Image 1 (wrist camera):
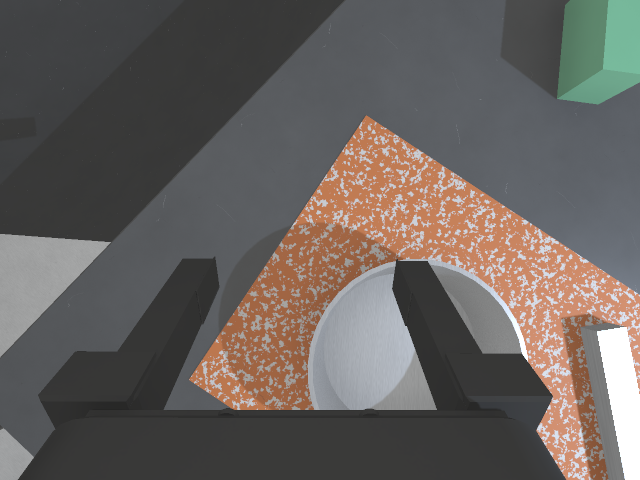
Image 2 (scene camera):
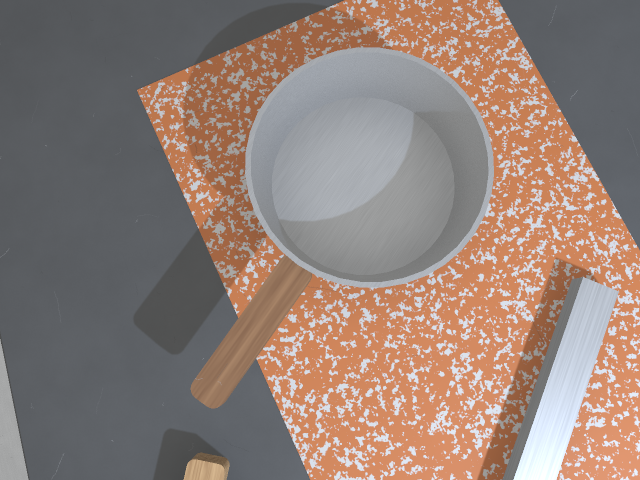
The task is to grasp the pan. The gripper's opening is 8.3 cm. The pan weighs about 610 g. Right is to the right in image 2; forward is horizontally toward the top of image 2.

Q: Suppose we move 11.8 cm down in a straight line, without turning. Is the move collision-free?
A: No
